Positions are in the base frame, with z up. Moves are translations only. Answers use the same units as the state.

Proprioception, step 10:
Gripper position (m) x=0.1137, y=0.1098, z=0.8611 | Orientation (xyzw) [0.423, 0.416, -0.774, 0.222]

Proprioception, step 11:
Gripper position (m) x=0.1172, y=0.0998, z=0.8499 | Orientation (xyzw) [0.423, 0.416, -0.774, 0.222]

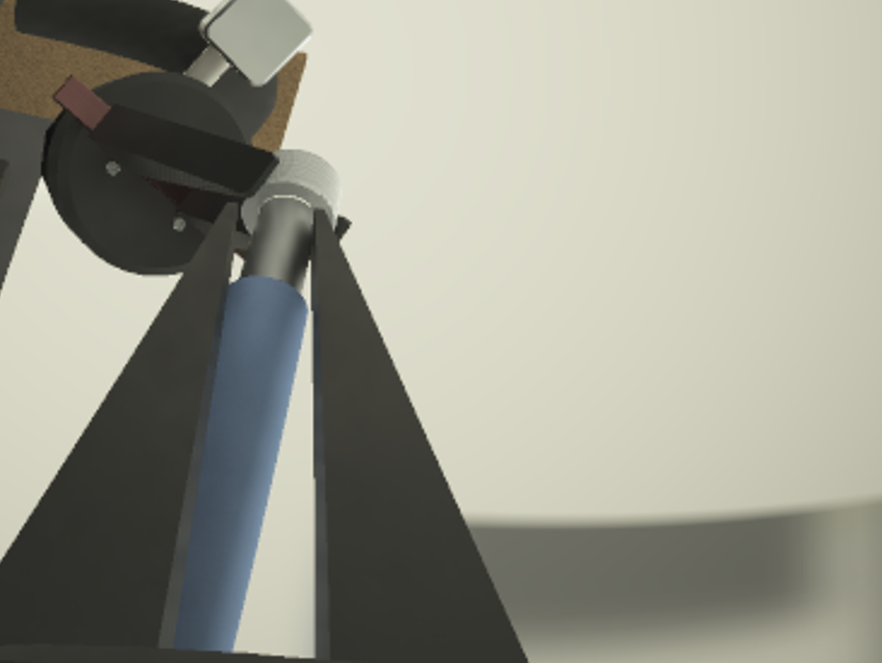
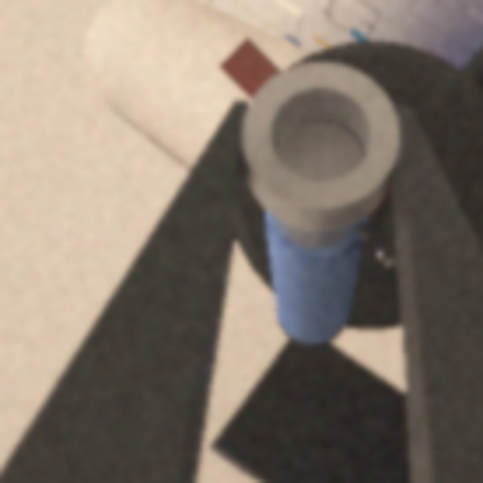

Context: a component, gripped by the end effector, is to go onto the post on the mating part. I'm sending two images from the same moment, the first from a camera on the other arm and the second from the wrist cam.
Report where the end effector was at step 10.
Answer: x=0.1137, y=0.1098, z=0.8611
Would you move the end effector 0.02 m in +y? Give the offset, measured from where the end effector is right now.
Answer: x=0.0000, y=0.0200, z=0.0000
